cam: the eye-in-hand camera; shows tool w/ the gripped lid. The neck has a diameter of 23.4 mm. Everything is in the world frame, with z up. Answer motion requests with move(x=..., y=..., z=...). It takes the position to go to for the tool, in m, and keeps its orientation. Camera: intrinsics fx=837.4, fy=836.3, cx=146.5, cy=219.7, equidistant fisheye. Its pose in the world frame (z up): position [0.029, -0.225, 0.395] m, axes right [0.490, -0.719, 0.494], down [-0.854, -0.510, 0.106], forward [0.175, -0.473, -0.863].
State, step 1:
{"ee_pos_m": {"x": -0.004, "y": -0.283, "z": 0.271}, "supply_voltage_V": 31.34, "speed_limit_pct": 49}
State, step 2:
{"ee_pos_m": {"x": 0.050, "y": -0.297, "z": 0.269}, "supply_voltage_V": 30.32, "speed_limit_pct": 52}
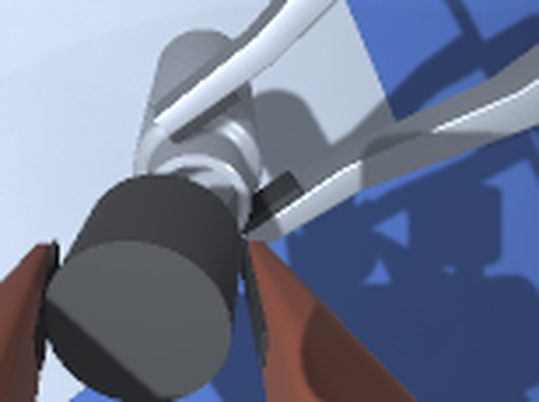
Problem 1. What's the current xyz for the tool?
{"x": 0.050, "y": -0.297, "z": 0.269}
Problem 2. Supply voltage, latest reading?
30.32 V
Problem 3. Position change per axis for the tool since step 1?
{"x": 0.054, "y": -0.014, "z": -0.002}
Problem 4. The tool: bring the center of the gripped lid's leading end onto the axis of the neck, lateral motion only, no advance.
move(x=0.049, y=-0.304, z=0.271)
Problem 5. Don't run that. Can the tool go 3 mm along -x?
move(x=0.047, y=-0.297, z=0.269)
